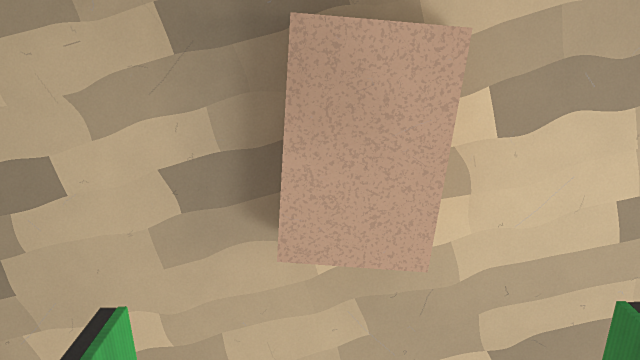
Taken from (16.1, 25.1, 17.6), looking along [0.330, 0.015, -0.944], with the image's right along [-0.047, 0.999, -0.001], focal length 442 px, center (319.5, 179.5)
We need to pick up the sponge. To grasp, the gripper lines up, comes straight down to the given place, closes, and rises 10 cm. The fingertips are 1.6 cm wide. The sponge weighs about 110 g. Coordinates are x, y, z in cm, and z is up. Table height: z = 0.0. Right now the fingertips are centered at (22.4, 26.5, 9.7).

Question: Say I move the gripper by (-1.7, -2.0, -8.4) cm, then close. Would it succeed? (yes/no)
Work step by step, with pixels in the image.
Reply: Open fingertips: (164, 152) and (431, 149)
Their height above the table: 1.2 cm
Way in: a finger hits the sponge at (446, 137).
Answer: no
